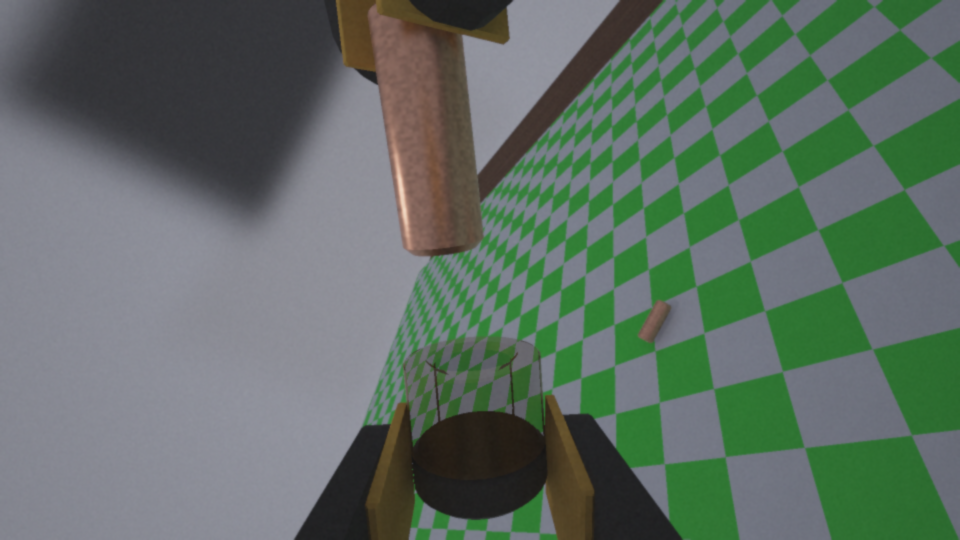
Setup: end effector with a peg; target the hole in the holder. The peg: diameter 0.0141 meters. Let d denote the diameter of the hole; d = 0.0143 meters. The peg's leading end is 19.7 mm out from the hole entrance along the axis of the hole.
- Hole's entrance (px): (471, 354)
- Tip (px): (444, 249)
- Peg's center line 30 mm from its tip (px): (420, 62)
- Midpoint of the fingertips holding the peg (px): (425, 54)
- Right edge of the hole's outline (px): (510, 351)
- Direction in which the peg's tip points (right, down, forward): [0.11, 0.97, 0.22]
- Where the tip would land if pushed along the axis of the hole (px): (453, 359)
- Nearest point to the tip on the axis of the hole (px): (463, 247)

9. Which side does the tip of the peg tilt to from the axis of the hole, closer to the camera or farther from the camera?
Farther

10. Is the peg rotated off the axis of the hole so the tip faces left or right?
Right

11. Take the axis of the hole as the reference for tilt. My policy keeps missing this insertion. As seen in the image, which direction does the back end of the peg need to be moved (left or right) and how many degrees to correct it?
Right, 3 degrees

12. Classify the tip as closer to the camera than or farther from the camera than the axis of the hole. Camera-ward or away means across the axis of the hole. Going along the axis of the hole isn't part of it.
Closer
